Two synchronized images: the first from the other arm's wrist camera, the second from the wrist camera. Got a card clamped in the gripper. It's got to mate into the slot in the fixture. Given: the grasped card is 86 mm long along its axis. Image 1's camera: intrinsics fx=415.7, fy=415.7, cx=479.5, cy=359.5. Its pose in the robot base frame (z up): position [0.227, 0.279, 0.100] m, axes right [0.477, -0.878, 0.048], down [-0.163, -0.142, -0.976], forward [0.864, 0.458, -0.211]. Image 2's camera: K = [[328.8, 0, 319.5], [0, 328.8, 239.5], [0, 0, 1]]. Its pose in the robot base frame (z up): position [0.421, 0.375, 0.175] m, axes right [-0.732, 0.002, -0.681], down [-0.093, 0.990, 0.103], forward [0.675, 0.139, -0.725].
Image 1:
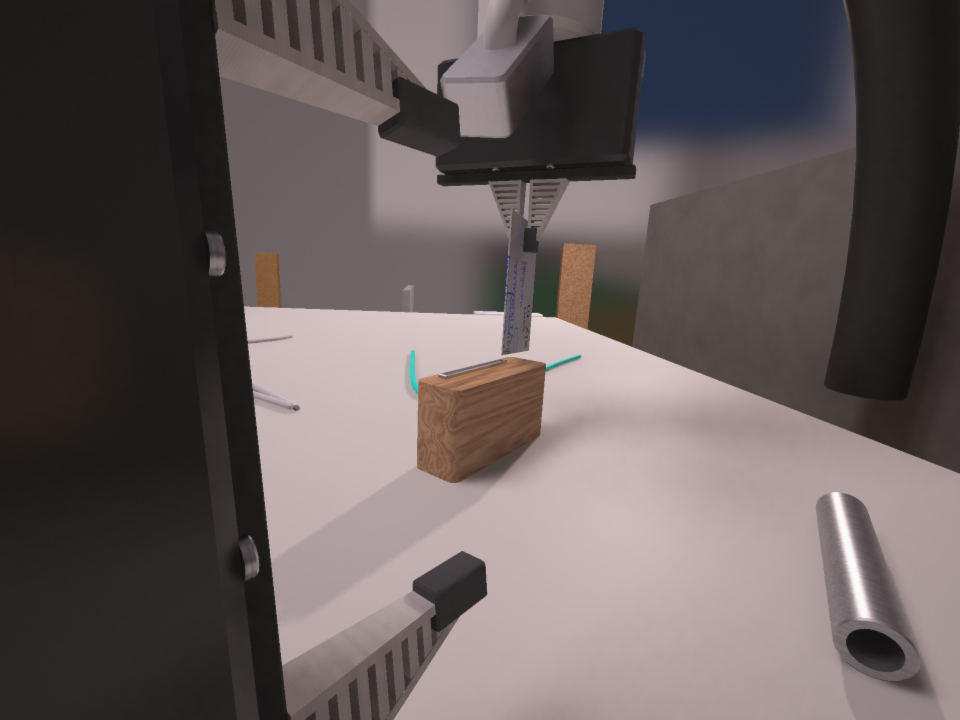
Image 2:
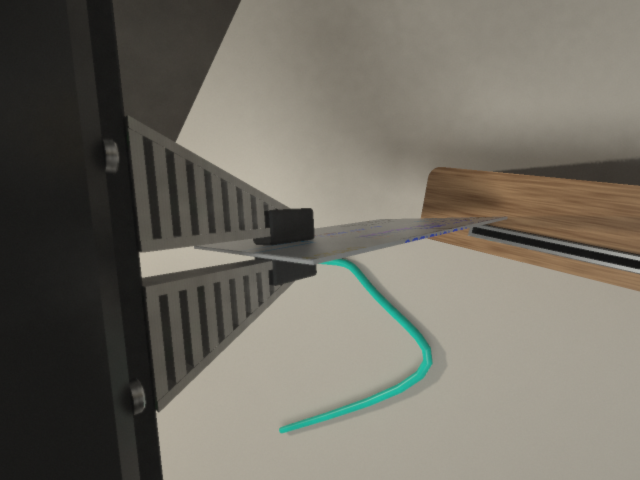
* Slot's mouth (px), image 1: (475, 366)
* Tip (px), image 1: (516, 352)
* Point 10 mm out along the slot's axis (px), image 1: (476, 349)
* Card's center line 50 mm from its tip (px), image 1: (521, 276)
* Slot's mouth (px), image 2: (560, 248)
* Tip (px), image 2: (434, 219)
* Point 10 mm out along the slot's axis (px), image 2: (555, 252)
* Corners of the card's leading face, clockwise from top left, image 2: (382, 219), (503, 216), (503, 219), (382, 221)
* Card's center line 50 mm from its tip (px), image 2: (346, 234)
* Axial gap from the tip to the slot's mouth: 0.003 m
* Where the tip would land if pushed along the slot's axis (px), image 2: (437, 218)
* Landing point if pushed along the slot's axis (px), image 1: (516, 357)
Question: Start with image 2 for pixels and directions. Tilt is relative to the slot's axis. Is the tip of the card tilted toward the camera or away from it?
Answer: toward
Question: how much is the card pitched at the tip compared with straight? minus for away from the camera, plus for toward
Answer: +6°
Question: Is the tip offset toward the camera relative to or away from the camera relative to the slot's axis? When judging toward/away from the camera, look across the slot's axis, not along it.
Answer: Away
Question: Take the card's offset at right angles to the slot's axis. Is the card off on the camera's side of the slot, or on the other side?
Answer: the other side
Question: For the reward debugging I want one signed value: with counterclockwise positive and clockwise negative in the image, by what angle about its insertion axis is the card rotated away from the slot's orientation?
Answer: 13°
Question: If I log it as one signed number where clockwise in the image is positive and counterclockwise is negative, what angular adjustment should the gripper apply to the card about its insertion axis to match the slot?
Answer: 13°
